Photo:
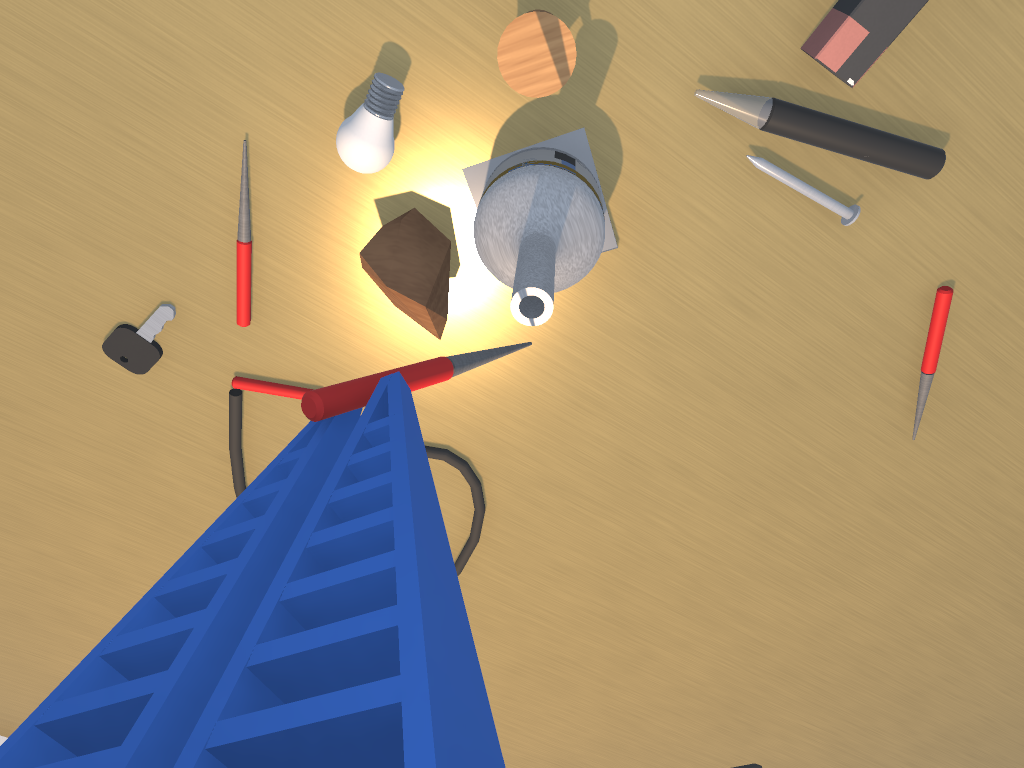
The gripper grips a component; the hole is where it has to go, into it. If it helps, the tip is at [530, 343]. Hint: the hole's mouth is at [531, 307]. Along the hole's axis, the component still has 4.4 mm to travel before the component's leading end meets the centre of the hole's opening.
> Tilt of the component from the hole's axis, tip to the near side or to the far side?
Far side
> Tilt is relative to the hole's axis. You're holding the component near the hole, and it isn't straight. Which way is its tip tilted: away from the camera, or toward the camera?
away
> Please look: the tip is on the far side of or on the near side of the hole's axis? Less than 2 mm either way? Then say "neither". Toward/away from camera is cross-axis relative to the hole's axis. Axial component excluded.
Far side
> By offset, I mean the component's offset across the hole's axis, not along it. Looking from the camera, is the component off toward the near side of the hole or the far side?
Far side
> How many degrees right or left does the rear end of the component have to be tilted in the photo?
28.2° right.
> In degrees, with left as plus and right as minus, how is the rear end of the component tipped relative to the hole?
+28.2°
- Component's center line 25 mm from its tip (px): [486, 356]
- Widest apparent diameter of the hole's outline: 26 px
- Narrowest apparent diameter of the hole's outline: 23 px
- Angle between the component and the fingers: 33.7 degrees
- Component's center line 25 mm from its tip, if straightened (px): [526, 388]
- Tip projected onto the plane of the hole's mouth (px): [531, 336]
